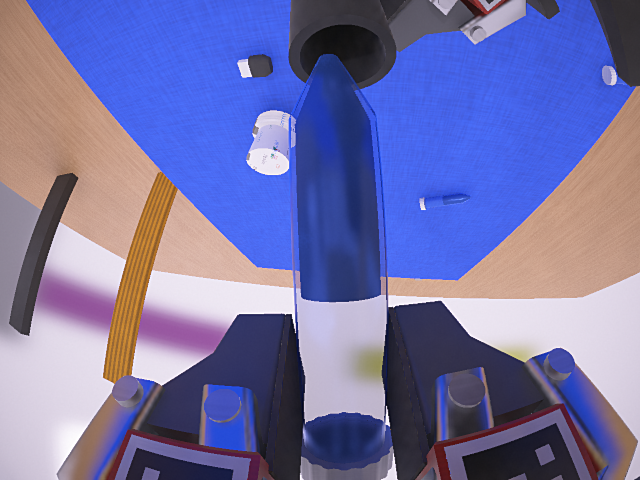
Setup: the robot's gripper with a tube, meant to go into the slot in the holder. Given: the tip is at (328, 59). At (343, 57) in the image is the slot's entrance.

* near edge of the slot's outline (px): (339, 24)
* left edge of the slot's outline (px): (300, 62)
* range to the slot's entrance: 6.1 cm
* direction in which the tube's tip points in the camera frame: [-0.04, -1.00, 0.03]
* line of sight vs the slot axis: 41°

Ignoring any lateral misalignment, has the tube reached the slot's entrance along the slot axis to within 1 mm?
yes
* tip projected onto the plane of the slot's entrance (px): (328, 58)

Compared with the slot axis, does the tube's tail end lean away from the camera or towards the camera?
away

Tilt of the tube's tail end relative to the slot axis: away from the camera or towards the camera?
away

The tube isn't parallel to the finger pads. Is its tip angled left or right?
right

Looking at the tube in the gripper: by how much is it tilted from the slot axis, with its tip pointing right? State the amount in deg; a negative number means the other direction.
1

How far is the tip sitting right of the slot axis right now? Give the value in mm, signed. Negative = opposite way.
-2.9

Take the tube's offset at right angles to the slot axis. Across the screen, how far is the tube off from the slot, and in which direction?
2.9 mm to the left
